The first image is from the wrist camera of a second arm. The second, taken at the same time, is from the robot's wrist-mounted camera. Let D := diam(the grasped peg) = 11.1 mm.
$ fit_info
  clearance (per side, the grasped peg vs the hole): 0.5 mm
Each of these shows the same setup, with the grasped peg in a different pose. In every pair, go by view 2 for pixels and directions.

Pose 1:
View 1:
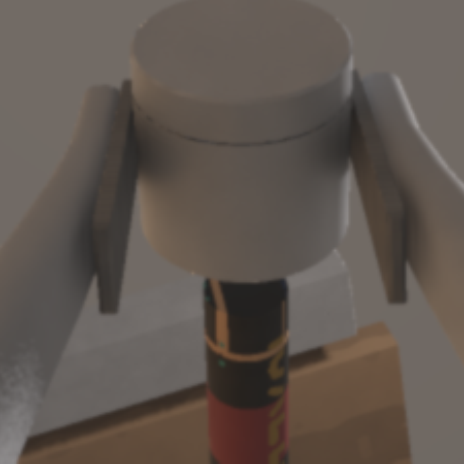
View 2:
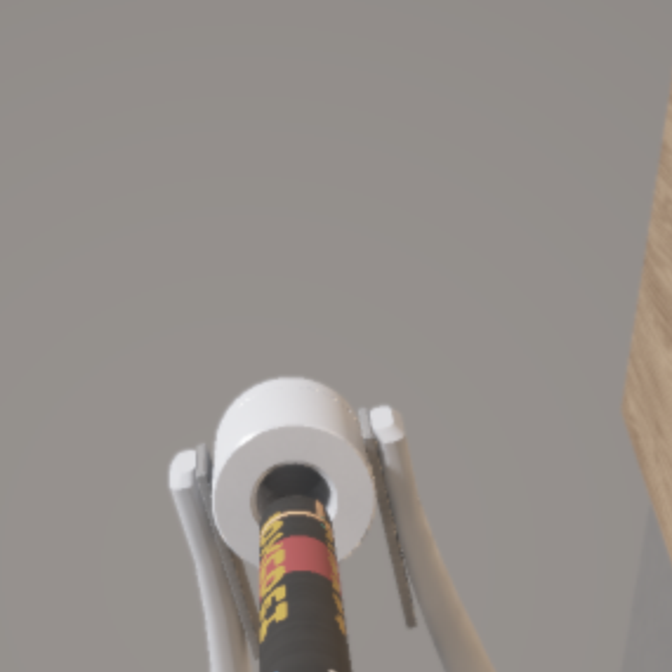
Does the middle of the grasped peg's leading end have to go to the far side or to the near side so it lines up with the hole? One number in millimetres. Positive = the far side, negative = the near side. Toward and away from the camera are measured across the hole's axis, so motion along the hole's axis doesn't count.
0.0
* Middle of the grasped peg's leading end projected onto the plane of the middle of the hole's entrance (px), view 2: (293, 501)
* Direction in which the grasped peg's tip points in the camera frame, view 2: [0.01, -0.40, 0.91]

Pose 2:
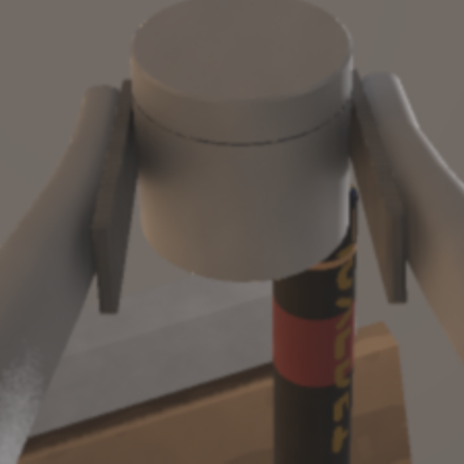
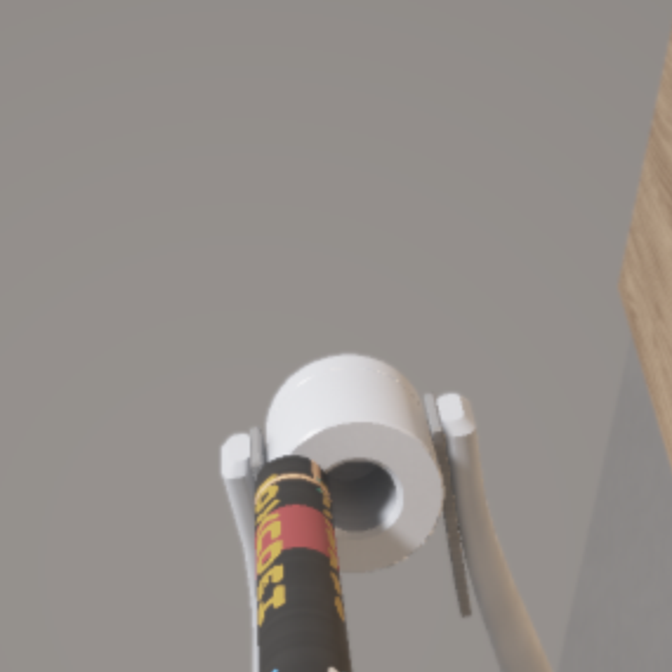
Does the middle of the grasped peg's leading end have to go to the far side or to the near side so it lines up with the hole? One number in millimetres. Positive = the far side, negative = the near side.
3.2
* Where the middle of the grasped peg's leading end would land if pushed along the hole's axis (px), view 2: (291, 488)
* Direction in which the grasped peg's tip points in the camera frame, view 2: [-0.01, -0.50, 0.86]

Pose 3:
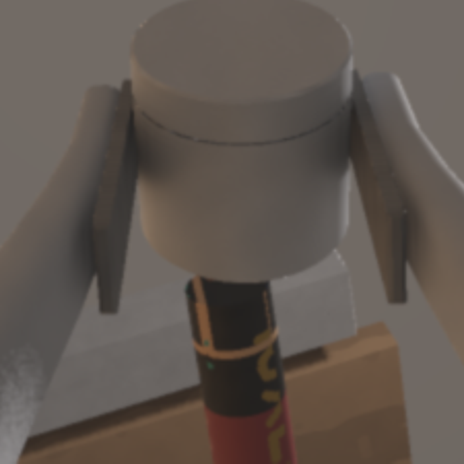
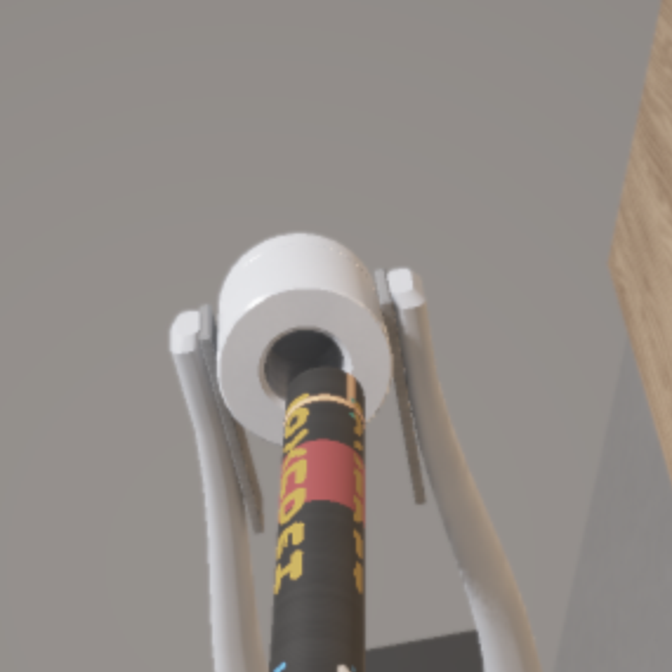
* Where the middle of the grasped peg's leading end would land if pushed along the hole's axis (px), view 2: (321, 369)
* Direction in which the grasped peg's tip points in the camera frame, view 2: [0.06, -0.71, 0.71]

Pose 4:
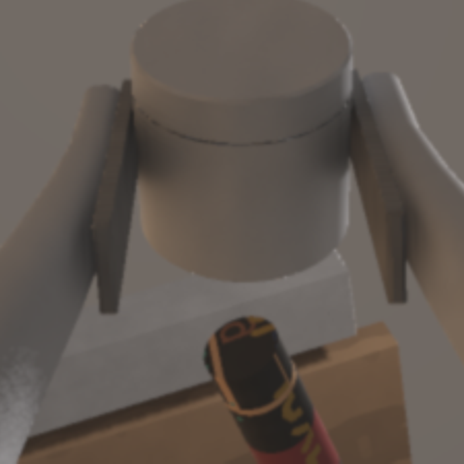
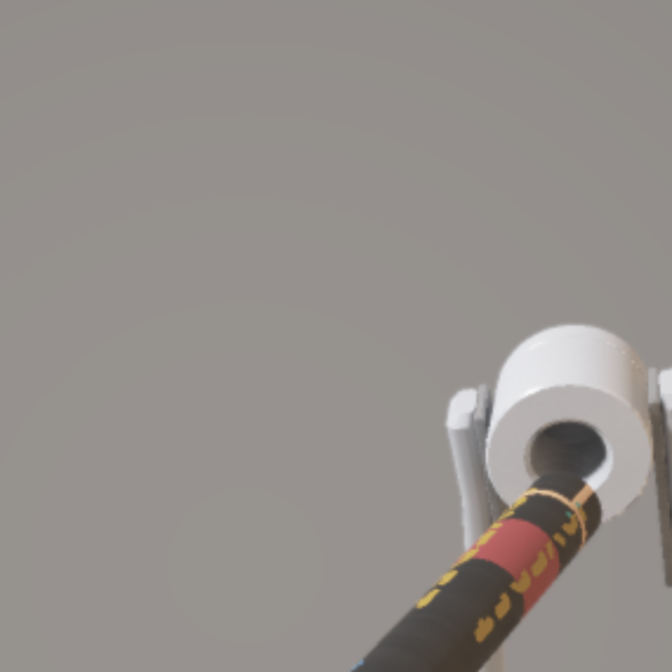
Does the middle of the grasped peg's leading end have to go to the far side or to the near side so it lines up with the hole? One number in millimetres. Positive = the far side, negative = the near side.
4.9
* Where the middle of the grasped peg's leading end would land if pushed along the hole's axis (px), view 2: (569, 430)
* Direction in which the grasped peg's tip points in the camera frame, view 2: [0.54, -0.44, 0.72]

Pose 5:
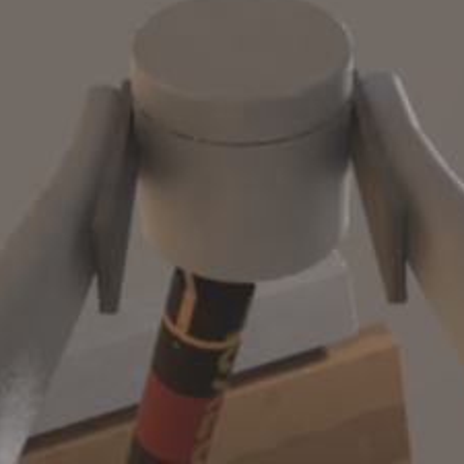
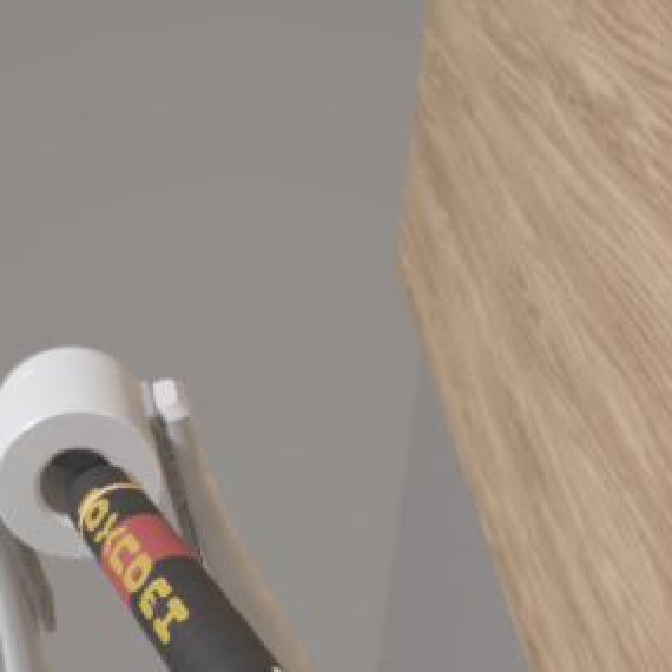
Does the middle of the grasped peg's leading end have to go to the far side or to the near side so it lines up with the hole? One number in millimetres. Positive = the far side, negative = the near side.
4.1
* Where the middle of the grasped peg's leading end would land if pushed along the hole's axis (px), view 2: (97, 461)
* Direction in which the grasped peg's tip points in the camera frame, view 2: [-0.40, -0.48, 0.78]

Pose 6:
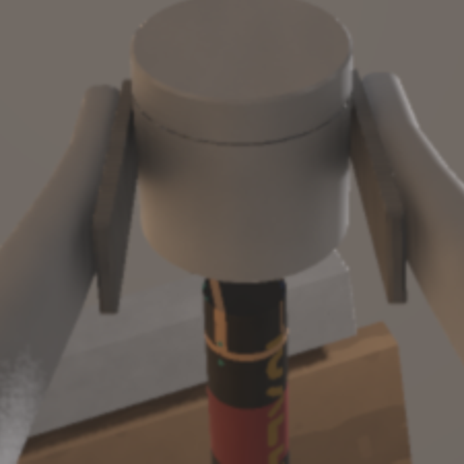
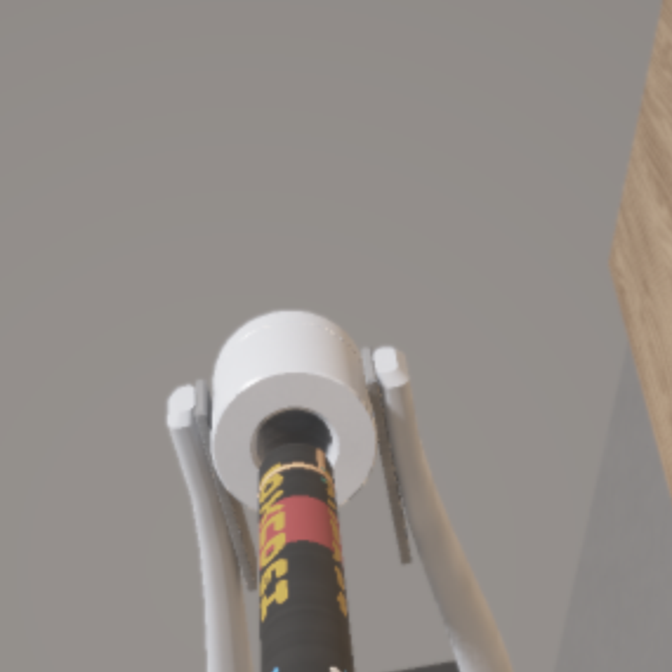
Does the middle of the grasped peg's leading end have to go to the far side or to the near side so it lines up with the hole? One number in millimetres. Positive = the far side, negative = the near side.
1.6
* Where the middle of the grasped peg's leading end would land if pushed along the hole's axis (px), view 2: (293, 437)
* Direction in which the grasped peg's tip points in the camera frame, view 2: [0.00, -0.53, 0.85]
